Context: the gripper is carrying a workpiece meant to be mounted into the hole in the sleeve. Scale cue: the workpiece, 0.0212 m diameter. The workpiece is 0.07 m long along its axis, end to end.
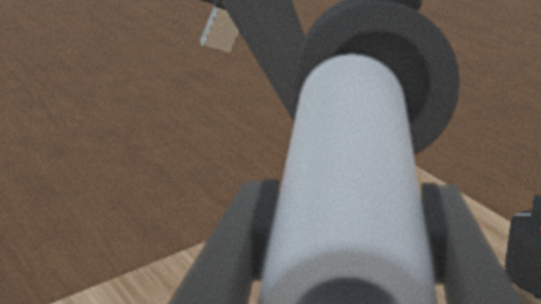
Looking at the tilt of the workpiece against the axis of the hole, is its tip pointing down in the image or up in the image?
Up
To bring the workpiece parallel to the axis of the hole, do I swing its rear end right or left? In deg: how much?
3° right
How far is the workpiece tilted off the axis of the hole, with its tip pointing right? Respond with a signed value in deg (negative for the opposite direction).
3
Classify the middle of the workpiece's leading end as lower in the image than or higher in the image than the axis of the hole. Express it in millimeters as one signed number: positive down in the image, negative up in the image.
0.8
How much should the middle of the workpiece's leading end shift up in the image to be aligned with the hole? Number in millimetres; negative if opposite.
0.8
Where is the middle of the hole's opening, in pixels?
[378, 84]
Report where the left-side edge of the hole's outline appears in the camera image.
[325, 84]
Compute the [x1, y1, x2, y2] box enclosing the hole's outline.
[325, 32, 429, 135]
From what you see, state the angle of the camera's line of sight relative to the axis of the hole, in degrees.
11
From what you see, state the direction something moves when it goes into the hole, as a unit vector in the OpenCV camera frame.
[-0.04, -0.08, 1.00]
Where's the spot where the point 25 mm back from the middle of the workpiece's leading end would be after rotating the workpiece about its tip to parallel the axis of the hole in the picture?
[358, 135]
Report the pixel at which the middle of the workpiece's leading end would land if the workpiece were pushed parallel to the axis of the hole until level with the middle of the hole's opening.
[348, 87]
